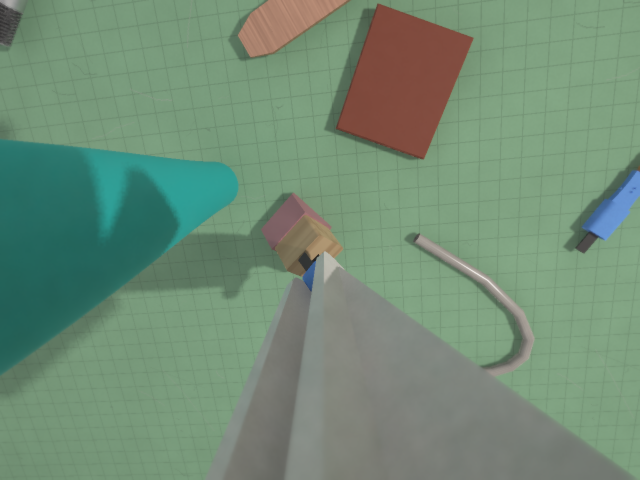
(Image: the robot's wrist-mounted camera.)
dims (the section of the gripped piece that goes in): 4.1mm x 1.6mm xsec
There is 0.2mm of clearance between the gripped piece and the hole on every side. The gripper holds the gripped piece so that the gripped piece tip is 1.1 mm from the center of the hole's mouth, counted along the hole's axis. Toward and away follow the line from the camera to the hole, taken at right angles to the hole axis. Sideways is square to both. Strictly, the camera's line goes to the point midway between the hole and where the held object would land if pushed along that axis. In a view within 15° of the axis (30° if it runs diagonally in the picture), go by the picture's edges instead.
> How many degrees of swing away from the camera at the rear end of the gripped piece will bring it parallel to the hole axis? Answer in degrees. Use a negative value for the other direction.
+2
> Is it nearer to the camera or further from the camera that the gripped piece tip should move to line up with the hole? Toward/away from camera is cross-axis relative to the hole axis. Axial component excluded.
Further
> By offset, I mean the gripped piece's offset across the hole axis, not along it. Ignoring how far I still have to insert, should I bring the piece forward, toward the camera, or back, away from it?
I should bring it back.
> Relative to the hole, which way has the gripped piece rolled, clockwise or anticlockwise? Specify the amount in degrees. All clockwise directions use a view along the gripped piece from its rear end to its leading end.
Can't tell exactly from this view: probably between 26 degrees clockwise and 10 degrees anticlockwise. I'd look again from closer, or from another side.
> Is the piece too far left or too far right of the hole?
left
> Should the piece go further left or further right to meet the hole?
right
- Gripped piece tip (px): (302, 256)
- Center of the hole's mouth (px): (315, 259)
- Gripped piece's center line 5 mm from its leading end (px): (309, 264)
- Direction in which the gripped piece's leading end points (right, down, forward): [-0.48, -0.57, 0.66]
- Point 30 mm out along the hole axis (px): (355, 319)
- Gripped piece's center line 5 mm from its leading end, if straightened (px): (308, 265)
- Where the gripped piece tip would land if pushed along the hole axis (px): (301, 254)
